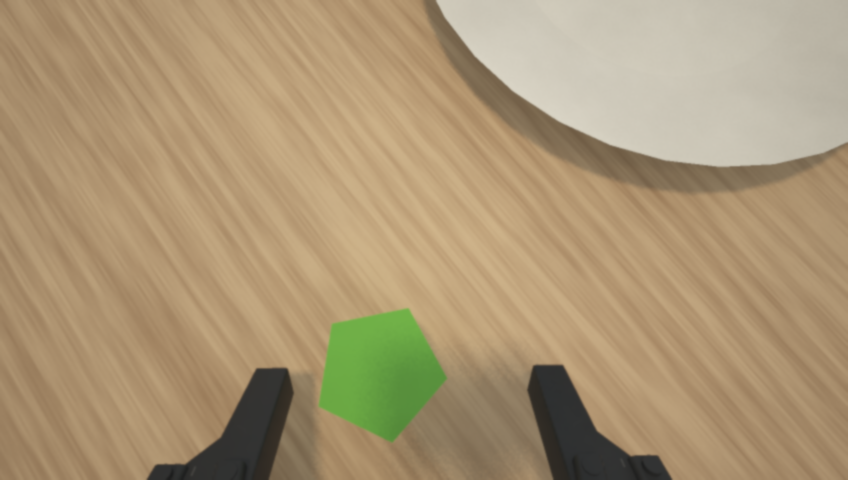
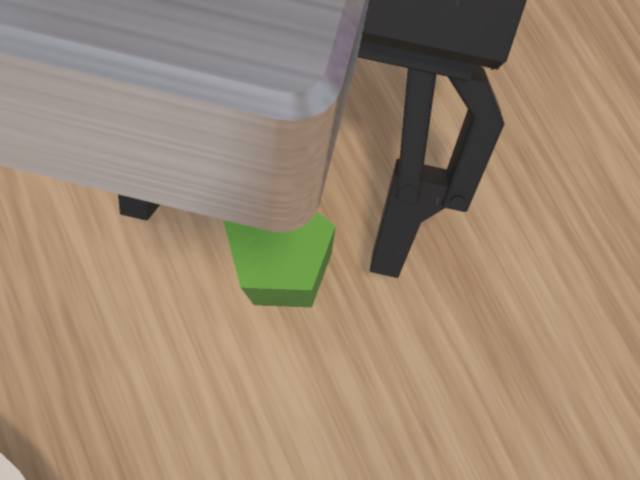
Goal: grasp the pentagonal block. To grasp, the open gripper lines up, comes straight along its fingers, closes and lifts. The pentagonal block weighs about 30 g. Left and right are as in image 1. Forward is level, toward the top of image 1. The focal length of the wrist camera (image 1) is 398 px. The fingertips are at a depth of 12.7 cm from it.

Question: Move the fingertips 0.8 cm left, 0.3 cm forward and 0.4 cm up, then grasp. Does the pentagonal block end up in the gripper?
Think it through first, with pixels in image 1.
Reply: Open fingertips: [263, 371] and [508, 368]
Their height above the table: 2.3 cm
Way in: clear.
The fingers overlap it by 2.5 cm from their tips.
Width at the pads: 3.3 cm
Once gripped, the pads press on it head-on.
Weight: about 30 g
Center of mass: [385, 363]
The pads can hold that.
Answer: Yes.

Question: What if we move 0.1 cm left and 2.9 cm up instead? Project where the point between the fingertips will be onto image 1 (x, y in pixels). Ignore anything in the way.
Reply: [407, 394]

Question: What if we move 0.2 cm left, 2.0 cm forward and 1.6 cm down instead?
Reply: [407, 316]

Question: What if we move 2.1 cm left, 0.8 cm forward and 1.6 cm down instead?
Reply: [354, 352]

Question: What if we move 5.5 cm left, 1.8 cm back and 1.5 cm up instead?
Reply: [207, 459]
